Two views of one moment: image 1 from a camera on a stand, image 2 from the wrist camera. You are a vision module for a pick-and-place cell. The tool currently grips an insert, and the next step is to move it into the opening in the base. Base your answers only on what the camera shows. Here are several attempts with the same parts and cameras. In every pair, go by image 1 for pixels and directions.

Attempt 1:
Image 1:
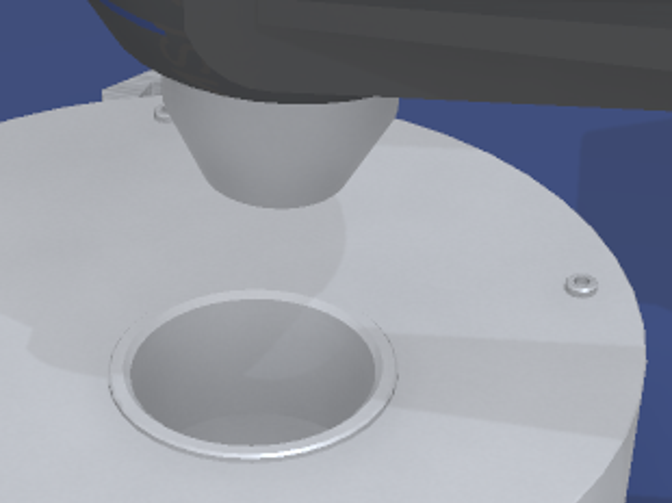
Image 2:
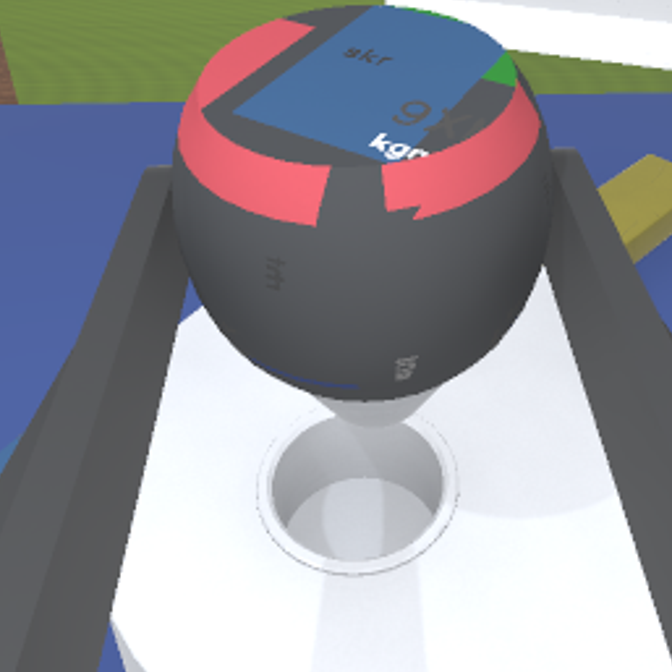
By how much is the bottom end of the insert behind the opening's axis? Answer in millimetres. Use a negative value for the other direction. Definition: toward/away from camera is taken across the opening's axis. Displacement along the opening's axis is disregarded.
4.0
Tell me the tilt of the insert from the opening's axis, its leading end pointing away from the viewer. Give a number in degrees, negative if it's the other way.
1
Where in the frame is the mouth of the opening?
(252, 363)
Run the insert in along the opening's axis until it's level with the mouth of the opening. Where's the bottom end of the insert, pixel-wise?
(276, 346)

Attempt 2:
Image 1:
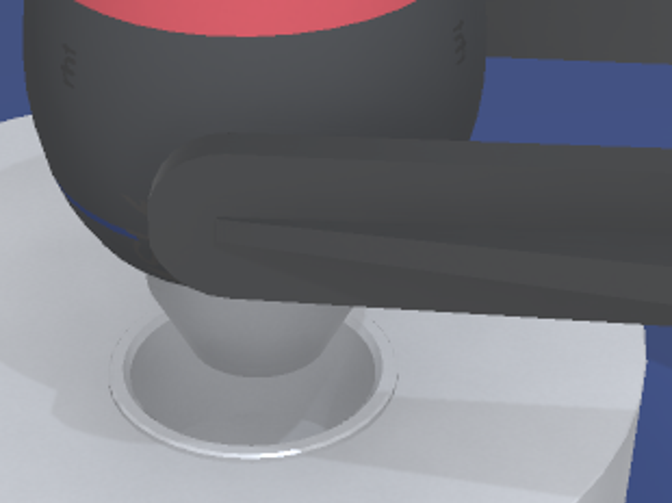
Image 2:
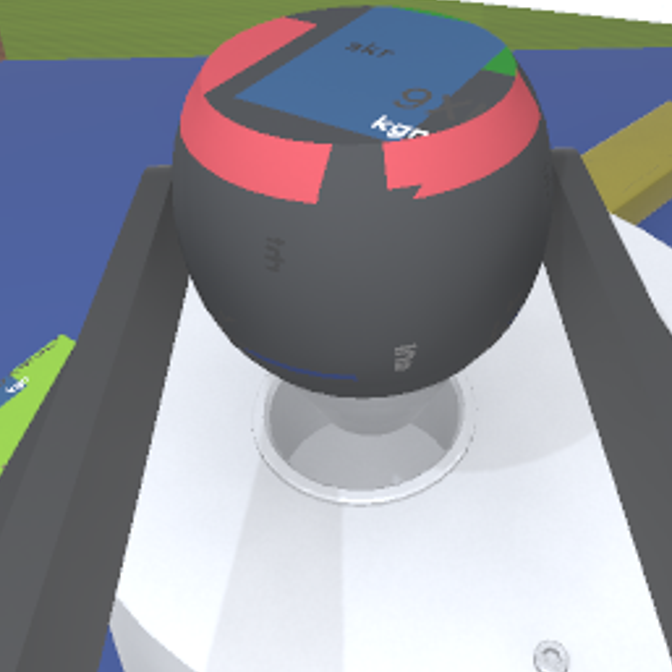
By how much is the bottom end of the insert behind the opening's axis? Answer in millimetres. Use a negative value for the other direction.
1.5
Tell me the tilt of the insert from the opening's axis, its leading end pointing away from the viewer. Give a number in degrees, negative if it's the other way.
0
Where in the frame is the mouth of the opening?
(252, 363)
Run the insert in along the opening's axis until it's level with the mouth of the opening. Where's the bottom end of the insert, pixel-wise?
(259, 357)

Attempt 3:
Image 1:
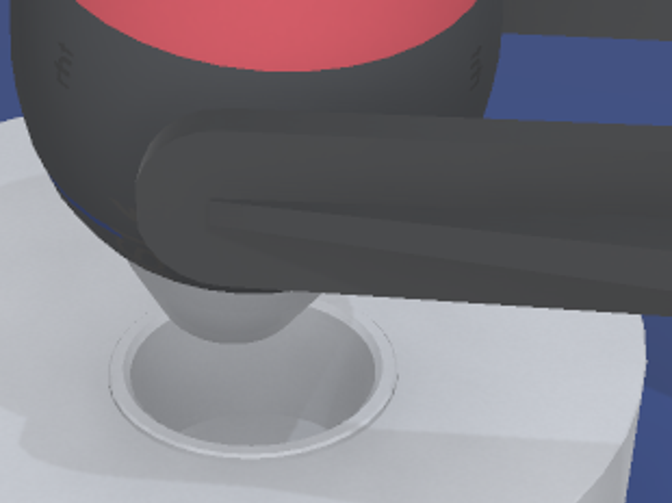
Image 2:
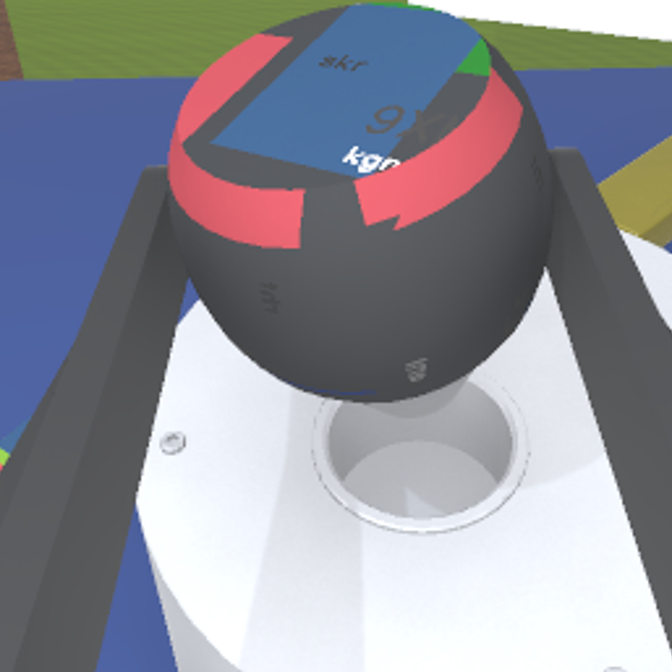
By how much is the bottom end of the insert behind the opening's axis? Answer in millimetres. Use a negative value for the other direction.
-0.4
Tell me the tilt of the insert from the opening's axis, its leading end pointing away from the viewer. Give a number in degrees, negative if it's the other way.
11
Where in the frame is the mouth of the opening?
(252, 363)
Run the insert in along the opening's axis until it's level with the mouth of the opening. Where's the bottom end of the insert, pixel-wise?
(231, 366)

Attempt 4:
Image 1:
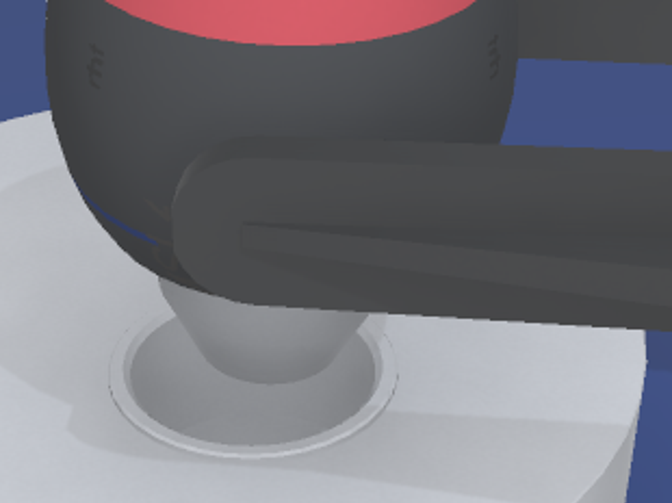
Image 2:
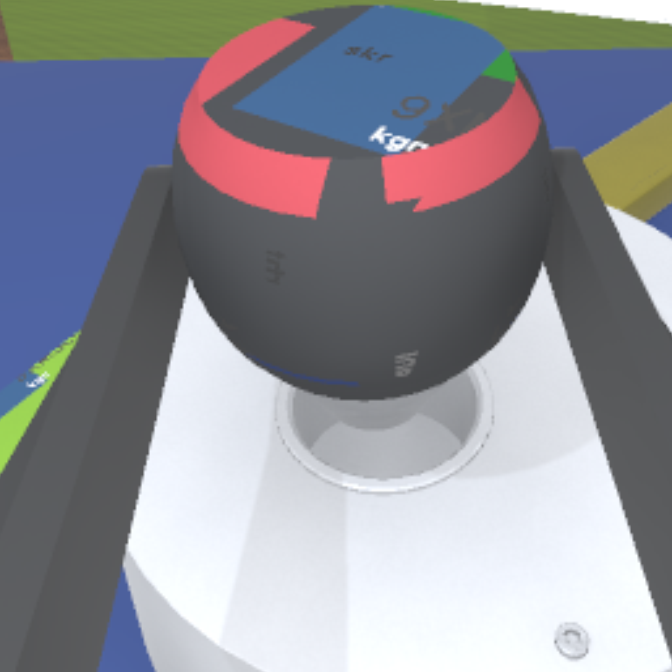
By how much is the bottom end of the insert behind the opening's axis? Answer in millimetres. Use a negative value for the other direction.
-2.0
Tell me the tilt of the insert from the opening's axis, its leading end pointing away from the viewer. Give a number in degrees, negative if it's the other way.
1
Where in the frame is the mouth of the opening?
(252, 363)
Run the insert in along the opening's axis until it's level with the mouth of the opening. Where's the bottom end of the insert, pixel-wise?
(269, 372)
